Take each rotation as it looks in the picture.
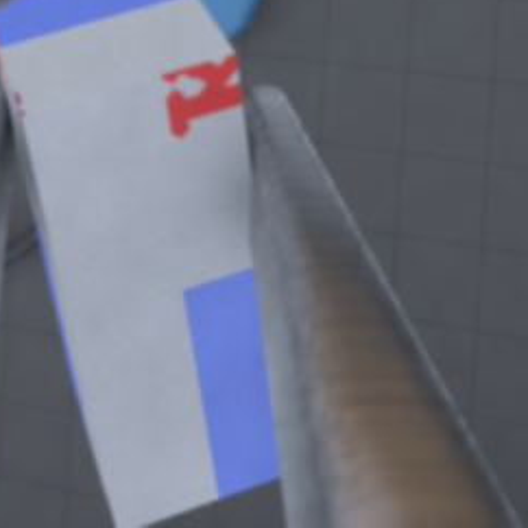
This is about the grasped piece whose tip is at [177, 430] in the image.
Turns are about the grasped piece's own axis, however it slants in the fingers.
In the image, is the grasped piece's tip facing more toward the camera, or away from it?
away
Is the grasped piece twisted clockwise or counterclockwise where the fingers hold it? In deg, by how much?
16° counterclockwise
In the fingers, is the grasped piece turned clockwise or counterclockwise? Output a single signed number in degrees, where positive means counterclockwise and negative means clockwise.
16
